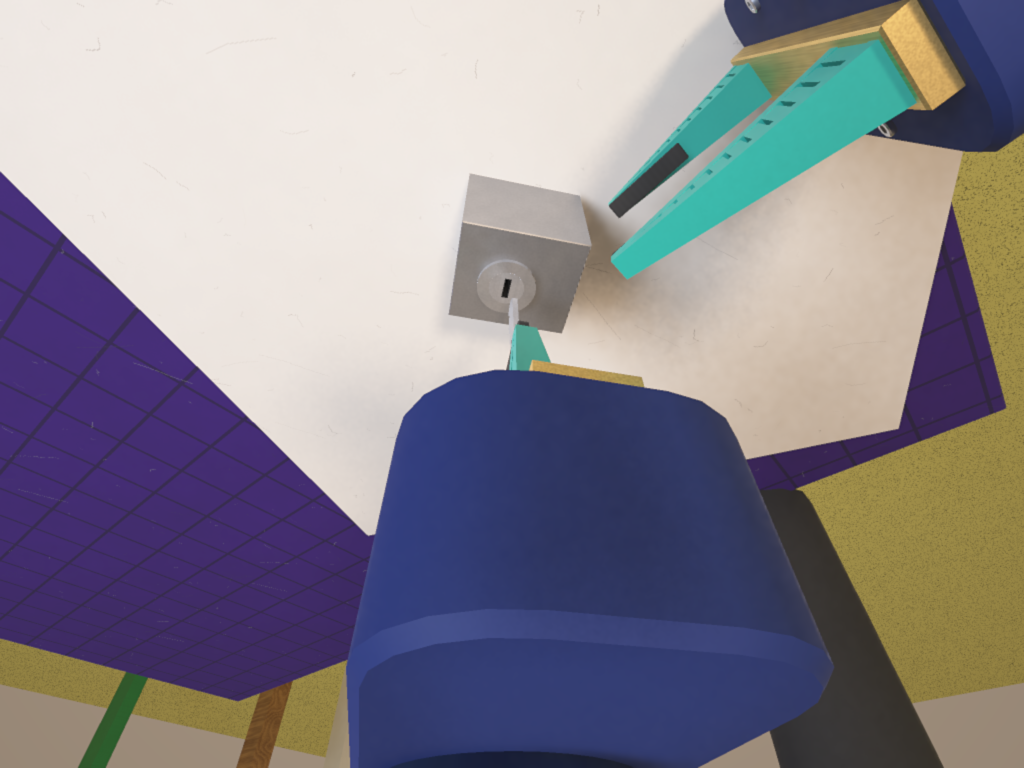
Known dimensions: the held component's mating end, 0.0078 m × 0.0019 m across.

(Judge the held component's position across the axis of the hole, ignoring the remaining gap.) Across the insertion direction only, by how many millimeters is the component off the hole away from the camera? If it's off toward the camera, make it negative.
+1 mm
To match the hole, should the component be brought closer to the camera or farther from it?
Closer
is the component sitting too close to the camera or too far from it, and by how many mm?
too far from the camera, 1 mm
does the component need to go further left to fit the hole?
yes
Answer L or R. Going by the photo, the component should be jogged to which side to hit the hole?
L
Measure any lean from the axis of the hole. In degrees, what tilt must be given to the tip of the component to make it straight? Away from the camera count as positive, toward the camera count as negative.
-7°
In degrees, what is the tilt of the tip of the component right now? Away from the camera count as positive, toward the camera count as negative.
+7°
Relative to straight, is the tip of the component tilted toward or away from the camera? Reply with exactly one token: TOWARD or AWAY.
AWAY
